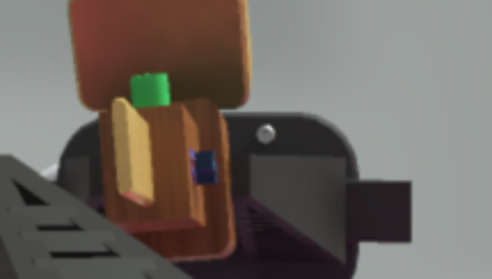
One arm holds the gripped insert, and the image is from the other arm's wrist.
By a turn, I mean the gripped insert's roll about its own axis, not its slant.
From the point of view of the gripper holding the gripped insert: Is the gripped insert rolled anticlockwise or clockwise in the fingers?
clockwise
